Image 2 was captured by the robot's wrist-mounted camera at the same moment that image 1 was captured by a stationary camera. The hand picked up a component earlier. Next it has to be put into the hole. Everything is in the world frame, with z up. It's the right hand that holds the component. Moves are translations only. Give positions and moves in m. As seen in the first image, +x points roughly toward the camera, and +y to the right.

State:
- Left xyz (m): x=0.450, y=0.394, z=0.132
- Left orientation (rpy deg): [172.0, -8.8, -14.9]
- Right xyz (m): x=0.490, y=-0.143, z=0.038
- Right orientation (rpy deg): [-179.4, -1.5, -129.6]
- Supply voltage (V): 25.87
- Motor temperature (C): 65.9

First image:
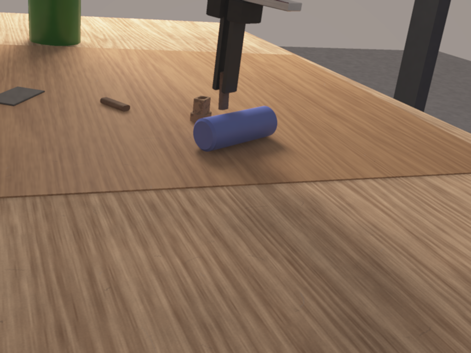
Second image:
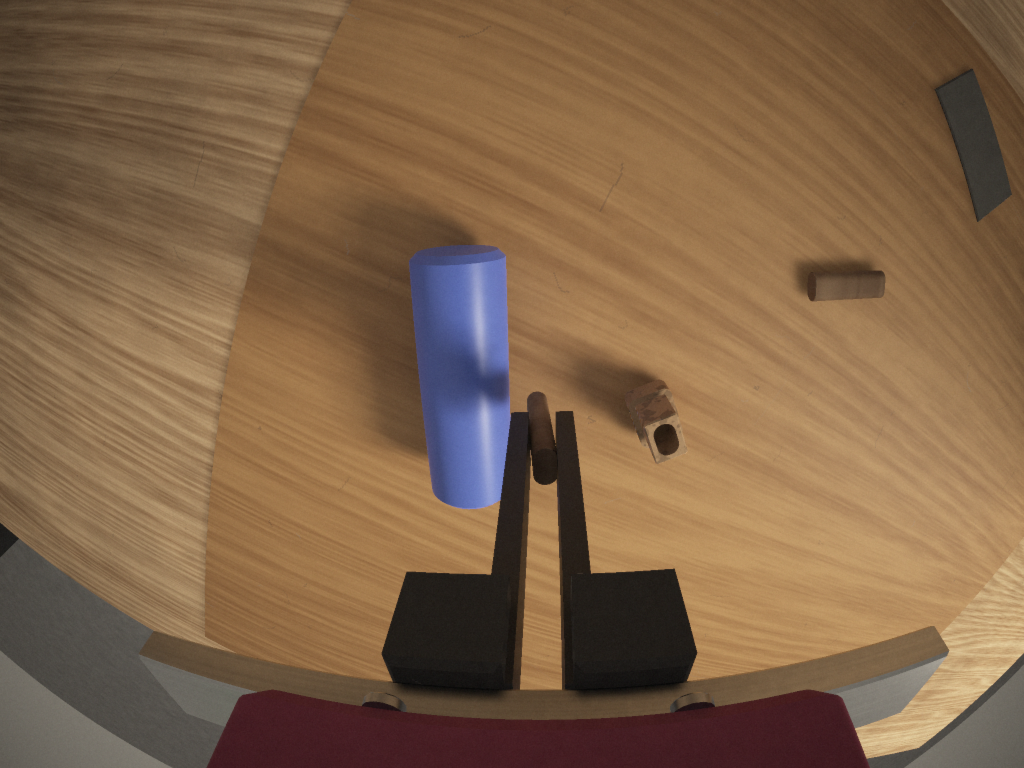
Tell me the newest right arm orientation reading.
[-179.4, -1.5, -129.6]

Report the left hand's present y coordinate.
0.394

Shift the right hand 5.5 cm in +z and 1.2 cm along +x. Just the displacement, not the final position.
x=0.012, y=0.000, z=0.055
